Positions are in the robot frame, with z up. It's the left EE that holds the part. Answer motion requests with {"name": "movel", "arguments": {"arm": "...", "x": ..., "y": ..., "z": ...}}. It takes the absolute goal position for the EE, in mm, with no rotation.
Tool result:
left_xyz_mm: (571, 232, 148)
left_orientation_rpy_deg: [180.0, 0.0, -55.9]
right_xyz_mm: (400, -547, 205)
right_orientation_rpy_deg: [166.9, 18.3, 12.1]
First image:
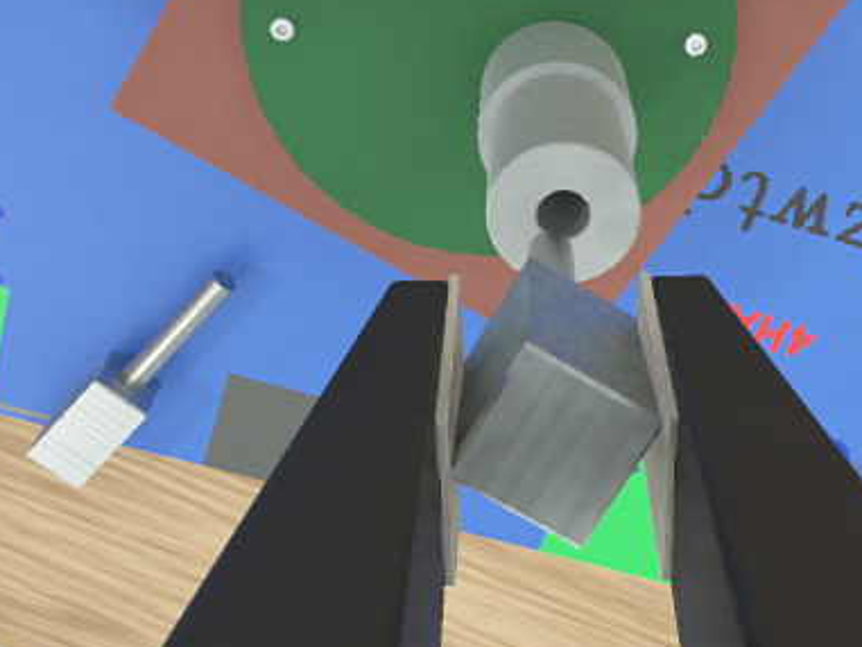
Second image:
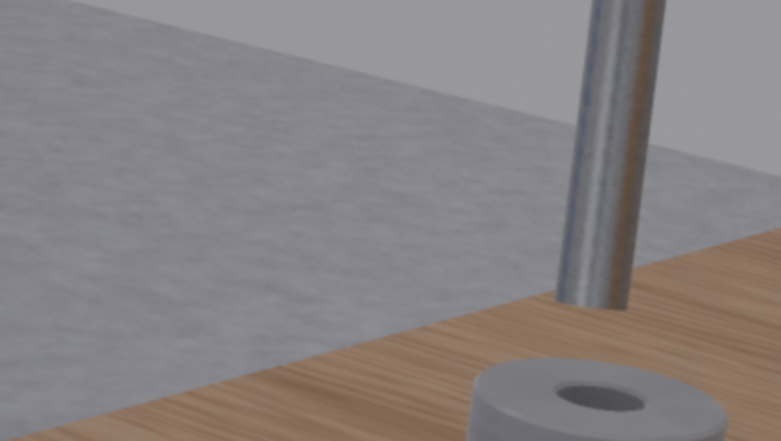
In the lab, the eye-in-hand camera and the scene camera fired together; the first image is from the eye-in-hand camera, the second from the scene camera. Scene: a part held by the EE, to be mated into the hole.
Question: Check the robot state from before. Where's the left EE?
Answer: (571, 232, 148)

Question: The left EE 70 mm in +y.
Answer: {"name": "movel", "arguments": {"arm": "left", "x": 571, "y": 302, "z": 148}}

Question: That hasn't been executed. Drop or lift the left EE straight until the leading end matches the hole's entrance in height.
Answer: {"name": "movel", "arguments": {"arm": "left", "x": 571, "y": 232, "z": 140}}
